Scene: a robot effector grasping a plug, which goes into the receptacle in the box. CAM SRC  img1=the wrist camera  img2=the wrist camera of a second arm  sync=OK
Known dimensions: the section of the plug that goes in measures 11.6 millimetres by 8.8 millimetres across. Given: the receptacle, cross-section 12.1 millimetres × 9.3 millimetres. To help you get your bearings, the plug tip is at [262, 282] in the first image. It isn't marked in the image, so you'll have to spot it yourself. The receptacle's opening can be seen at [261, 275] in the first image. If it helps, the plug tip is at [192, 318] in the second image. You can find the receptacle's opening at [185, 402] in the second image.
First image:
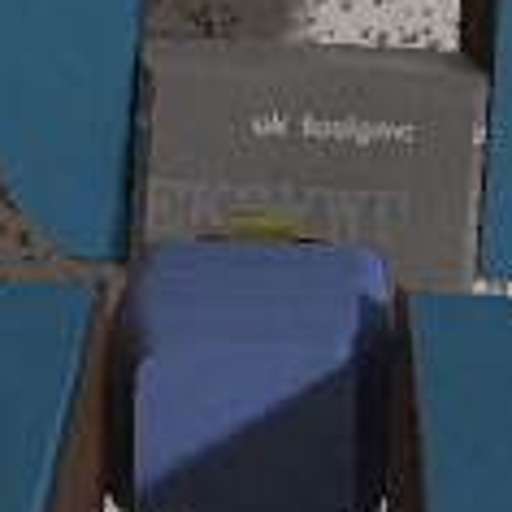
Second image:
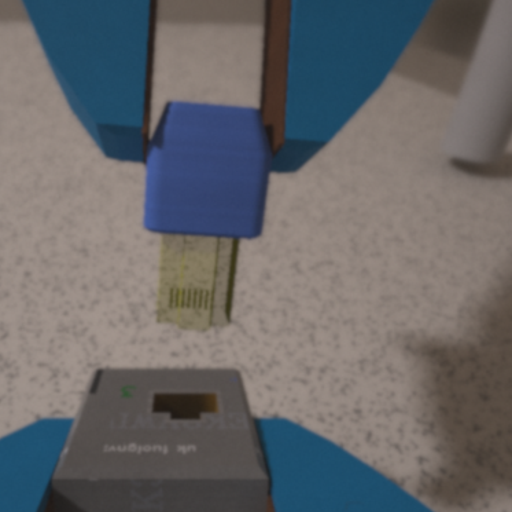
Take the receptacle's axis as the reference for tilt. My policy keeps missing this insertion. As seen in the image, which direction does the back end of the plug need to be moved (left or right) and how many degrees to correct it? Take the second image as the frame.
Left, 4 degrees

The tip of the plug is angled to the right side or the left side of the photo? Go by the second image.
It is angled to the left side.

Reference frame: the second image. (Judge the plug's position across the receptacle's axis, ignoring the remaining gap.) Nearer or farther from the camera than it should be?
nearer
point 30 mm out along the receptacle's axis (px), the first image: [279, 397]
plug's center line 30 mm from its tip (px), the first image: [246, 430]
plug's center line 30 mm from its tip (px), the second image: [209, 124]
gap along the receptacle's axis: 18.6 mm
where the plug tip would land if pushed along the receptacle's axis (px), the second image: [191, 417]
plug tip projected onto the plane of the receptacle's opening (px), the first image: [254, 222]
